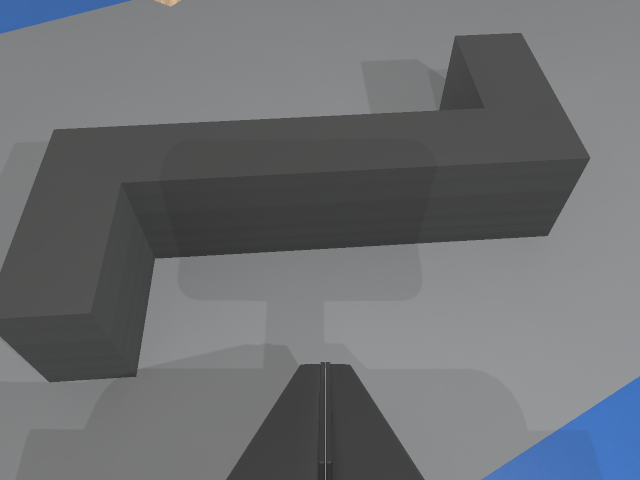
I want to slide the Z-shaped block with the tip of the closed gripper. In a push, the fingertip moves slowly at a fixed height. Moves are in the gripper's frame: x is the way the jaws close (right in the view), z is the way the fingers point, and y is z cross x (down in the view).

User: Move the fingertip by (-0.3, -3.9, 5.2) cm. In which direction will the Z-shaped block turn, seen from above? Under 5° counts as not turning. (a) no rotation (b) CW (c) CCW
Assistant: a

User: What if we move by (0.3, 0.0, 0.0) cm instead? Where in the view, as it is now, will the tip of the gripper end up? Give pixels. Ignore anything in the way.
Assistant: (340, 372)

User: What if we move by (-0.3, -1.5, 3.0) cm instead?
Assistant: (315, 269)
